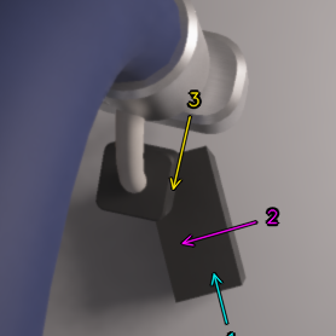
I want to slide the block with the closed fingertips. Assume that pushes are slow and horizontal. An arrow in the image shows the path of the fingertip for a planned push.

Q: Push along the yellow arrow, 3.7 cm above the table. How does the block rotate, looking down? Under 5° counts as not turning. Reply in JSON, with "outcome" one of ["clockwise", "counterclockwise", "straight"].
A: {"outcome": "counterclockwise"}
